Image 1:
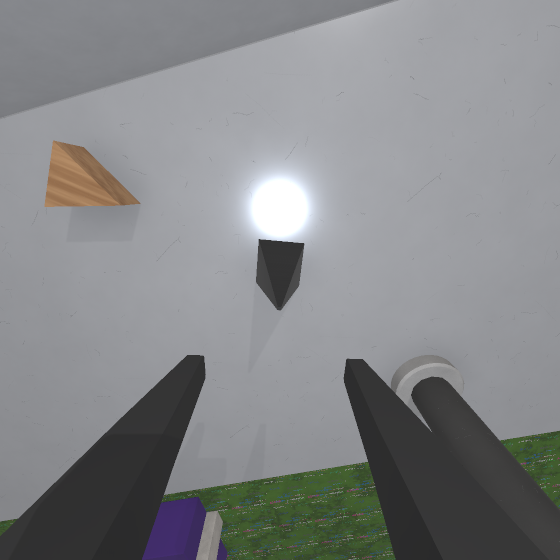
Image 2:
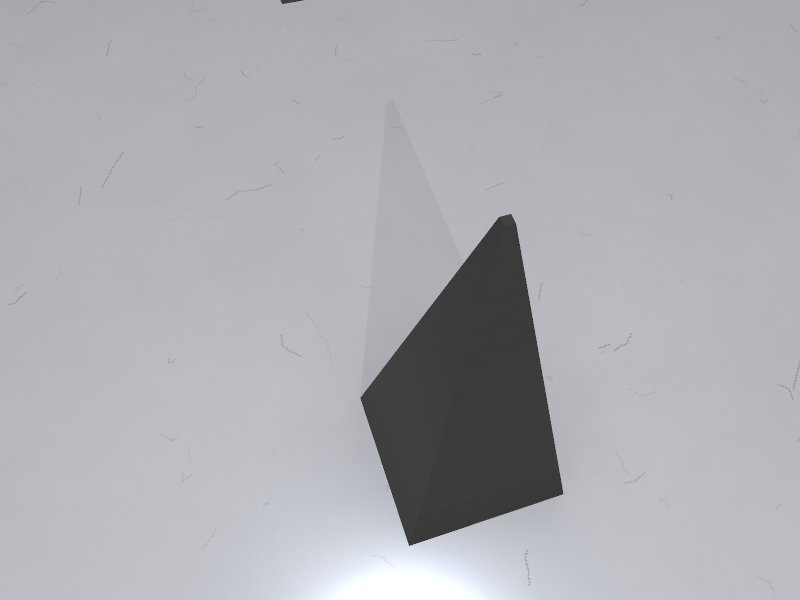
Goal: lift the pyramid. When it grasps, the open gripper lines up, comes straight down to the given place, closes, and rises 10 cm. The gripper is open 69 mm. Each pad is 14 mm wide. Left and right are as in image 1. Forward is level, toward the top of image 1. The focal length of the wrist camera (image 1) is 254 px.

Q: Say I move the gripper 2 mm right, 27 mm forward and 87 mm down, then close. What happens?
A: The fingers miss it, and close on air.

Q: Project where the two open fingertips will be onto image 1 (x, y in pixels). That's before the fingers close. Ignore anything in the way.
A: [234, 264] and [323, 266]

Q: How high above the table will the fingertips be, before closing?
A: 98 mm

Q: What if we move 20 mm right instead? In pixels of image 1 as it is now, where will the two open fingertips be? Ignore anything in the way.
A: [246, 365] and [386, 368]

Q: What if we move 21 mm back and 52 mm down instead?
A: [228, 342] and [324, 344]
